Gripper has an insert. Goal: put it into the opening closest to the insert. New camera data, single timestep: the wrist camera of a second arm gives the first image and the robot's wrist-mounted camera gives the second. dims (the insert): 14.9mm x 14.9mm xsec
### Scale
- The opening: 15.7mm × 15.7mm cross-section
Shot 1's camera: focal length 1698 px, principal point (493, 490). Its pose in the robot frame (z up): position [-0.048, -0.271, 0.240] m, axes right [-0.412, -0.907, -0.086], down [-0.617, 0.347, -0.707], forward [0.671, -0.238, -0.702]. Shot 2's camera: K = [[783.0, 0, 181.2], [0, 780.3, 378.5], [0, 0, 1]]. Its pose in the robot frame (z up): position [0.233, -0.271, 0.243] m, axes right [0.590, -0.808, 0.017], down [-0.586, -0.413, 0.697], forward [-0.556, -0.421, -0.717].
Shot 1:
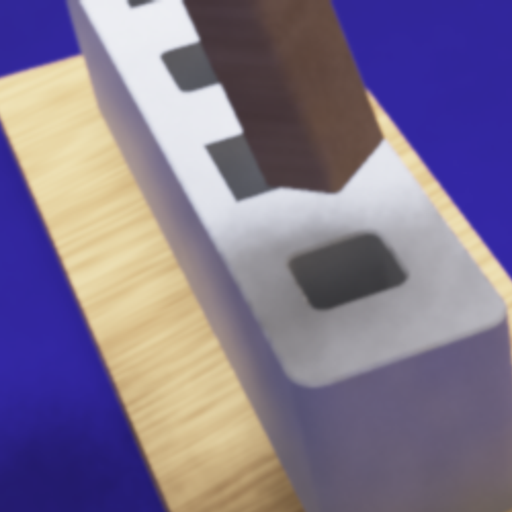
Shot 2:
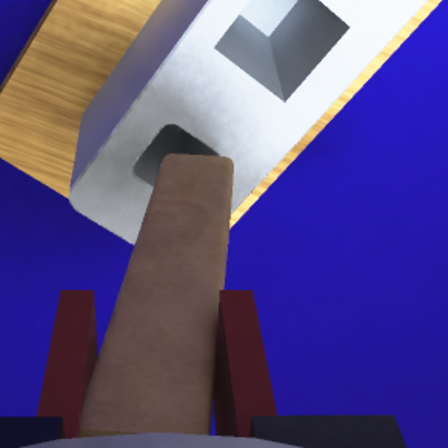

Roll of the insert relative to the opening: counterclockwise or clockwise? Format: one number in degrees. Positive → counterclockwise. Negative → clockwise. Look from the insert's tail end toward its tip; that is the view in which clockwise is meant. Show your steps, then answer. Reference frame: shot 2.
Across its tip, its midline runs from (166, 186) to (228, 190)
Matched to the opening, that would run from (172, 169) to (221, 206)
So it's rolled about 36° counterclockwise
=> 36
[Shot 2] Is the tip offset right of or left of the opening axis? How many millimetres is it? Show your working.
Tip at (197, 188), opening at (176, 165)
Gap along the axis ≈ 15.8 mm
Pushed straight in, it lands at (195, 152)
Its miss has a component of 19.3 px right
Scale that way ≈ 4.39 px/mm
Offset = 19.3 / 4.39 = 4.4 mm
=> Right, 4.4 mm
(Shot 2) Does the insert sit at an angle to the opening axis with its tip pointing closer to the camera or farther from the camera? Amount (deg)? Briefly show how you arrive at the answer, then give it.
Tip at (197, 188)
50 mm back along its center line: (174, 301)
If it were straight, that would be at (206, 344)
The difference has a component of 41.1 px closer to the camera
At about 4.69 px/mm, that's 41.1 / 4.69 = 8.8 mm
Its tail end leans asin(8.8 / 50) = 10° that way, so its tip points farther from the camera
=> Farther, 10°
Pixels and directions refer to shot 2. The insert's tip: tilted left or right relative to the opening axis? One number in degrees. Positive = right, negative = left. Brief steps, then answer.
Tip at (197, 188)
50 mm back along its center line: (174, 301)
If it were straight, that would be at (206, 344)
The difference has a component of 29.9 px left
At about 6.14 px/mm, that's 29.9 / 6.14 = 4.9 mm
Its tail end leans asin(4.9 / 50) = 6° that way, so its tip points right
=> 6
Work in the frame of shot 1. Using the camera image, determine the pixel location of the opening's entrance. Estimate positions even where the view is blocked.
(346, 268)
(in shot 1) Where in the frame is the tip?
(327, 164)
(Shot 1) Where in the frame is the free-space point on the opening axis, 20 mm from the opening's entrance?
(326, 160)
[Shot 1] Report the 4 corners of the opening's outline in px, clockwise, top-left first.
(283, 257), (375, 227), (410, 279), (315, 311)
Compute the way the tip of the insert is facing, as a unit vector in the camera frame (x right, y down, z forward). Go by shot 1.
[0.28, 0.68, 0.68]
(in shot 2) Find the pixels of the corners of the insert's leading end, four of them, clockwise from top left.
(166, 156), (230, 159), (226, 219), (166, 215)
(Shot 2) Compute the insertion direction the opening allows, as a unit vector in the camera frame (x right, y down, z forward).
[-0.02, -0.70, 0.72]
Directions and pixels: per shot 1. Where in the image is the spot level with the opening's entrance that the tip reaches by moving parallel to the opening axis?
(342, 248)
